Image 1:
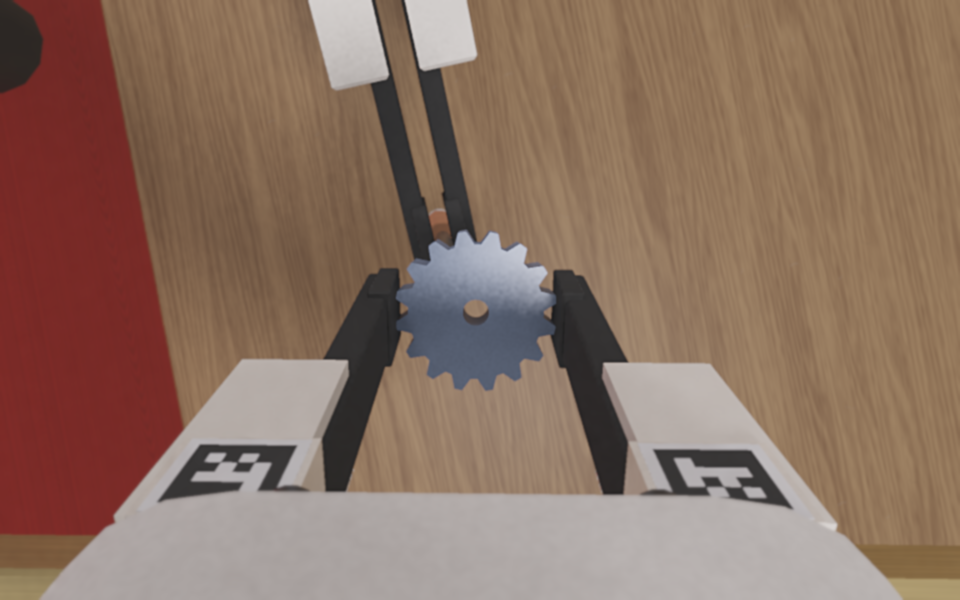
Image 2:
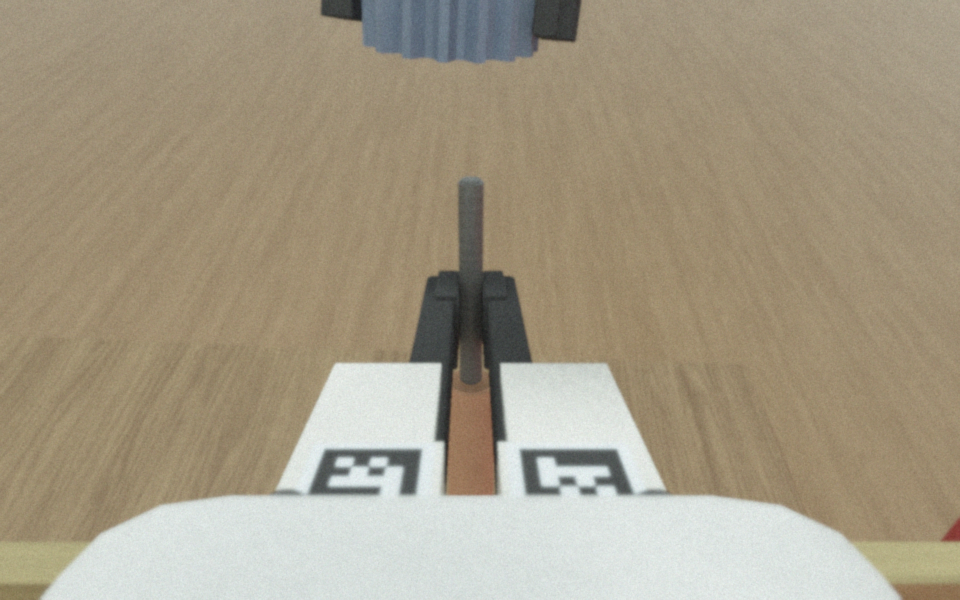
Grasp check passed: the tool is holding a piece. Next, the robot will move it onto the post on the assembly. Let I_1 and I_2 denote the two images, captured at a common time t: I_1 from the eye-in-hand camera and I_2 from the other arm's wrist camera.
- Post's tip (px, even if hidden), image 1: [447, 257]
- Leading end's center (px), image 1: [475, 304]
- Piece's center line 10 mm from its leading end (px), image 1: [475, 310]
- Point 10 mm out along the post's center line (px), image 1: [448, 261]
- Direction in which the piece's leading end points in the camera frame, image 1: [0.01, -0.14, 0.99]
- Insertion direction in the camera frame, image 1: [-0.06, -0.19, 0.98]
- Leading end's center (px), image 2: [450, 45]
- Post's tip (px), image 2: [470, 179]
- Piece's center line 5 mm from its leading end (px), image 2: [451, 20]
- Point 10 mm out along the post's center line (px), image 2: [470, 133]
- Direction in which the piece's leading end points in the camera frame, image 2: [-0.06, 0.86, 0.50]
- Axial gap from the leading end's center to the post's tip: 27 mm
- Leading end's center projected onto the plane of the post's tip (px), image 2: [451, 167]
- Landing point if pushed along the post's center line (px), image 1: [469, 286]
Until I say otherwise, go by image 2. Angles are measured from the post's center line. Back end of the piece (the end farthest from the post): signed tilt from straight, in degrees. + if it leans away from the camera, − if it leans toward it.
-4°
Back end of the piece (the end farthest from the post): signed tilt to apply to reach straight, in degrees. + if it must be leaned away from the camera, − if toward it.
4°
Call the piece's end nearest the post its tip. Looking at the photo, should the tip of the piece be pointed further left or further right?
It should be pointed further right.
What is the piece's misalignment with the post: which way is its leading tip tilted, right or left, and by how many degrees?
Left, 3 degrees
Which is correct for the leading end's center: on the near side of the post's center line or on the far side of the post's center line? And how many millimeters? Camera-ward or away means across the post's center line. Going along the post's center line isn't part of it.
Far side, 10 mm
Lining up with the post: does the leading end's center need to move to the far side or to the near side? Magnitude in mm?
Near side, 10 mm
